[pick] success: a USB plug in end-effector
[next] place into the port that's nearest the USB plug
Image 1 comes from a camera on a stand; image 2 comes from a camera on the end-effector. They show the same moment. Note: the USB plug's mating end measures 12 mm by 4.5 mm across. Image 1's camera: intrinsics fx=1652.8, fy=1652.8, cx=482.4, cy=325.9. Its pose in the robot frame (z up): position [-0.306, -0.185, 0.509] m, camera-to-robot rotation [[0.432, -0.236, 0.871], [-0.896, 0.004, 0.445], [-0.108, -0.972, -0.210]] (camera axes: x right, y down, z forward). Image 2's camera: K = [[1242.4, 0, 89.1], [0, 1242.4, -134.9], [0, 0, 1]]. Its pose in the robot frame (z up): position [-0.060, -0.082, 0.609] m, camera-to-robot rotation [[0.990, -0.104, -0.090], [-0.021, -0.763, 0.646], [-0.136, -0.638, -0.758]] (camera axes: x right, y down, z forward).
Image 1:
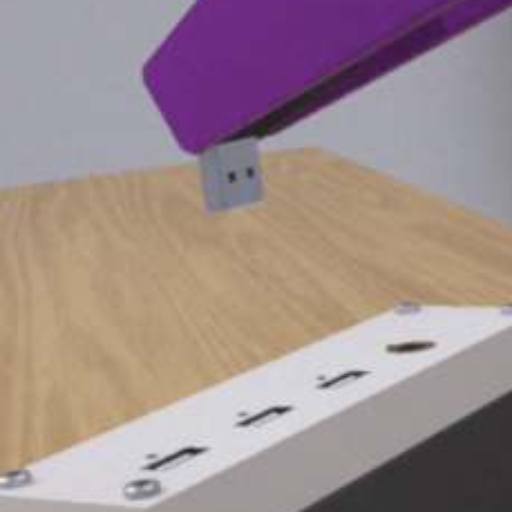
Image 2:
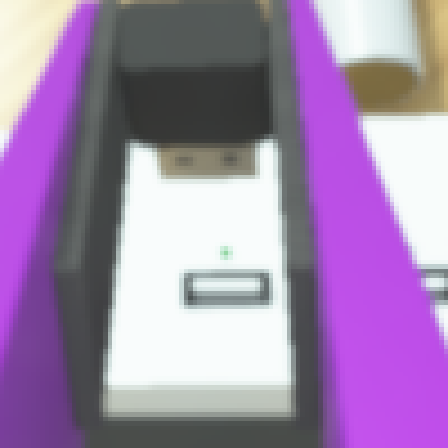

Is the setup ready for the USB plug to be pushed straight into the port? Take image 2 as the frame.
Yes. It's lined up and straight, so slide it straight in.
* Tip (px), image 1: (235, 206)
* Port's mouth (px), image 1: (265, 416)
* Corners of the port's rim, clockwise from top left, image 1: (233, 425), (274, 406), (295, 407), (255, 426)
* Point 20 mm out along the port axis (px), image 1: (250, 310)
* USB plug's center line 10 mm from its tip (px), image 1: (227, 151)
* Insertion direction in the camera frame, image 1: [0.11, 0.97, 0.21]
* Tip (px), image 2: (209, 164)
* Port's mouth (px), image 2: (226, 288)
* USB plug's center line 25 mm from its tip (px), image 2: (194, 53)
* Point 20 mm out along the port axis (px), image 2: (218, 230)
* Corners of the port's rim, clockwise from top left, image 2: (182, 272), (269, 271), (271, 305), (183, 306)
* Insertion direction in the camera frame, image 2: [0.14, 0.64, 0.76]
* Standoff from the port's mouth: 39 mm
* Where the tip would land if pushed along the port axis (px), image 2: (226, 288)
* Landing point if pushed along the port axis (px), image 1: (265, 416)
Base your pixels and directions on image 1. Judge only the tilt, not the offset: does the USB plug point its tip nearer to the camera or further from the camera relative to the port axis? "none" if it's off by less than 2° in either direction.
none
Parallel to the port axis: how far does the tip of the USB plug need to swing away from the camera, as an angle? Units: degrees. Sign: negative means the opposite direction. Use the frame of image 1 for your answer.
0.1
